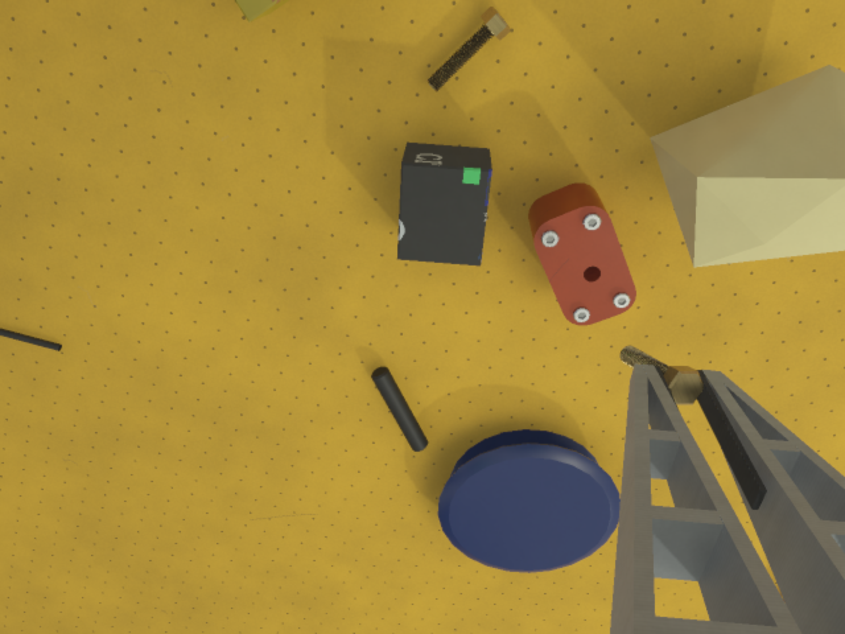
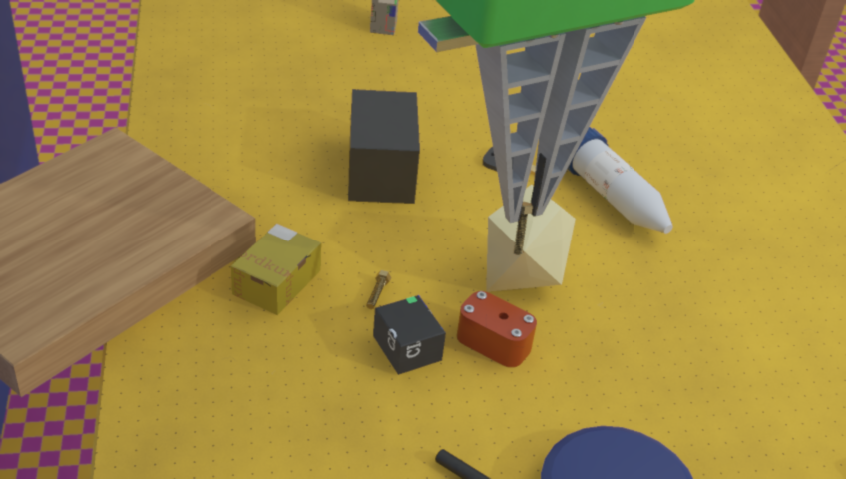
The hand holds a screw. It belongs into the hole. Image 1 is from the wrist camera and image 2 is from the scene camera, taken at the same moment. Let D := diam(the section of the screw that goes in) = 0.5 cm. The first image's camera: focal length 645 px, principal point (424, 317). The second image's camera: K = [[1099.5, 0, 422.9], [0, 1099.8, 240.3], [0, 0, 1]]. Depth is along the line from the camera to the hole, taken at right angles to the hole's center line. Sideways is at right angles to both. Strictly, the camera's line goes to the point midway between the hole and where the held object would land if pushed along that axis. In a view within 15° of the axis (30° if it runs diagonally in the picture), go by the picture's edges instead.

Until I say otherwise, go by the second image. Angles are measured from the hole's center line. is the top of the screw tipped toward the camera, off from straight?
no
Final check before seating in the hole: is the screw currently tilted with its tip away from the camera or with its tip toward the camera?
It is tilted with its tip 22° toward the camera.
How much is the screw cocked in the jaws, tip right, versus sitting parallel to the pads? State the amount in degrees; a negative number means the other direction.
-11
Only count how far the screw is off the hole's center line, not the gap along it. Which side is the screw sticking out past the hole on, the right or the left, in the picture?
right
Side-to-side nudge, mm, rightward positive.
-1.5 mm
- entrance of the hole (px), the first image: (592, 274)
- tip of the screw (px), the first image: (628, 354)
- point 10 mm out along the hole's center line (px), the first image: (597, 288)
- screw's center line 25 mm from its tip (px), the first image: (680, 384)
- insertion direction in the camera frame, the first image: [0.05, -0.51, 0.86]
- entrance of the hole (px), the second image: (503, 316)
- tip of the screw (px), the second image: (517, 254)
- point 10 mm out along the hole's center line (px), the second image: (505, 303)
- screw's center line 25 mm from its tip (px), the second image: (523, 208)
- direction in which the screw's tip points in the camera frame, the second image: [-0.10, 0.94, 0.32]
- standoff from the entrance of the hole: 0.0453 m
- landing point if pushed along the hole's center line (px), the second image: (506, 315)
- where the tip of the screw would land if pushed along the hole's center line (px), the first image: (597, 275)
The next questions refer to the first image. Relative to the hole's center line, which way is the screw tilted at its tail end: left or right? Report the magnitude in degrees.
right, 19°
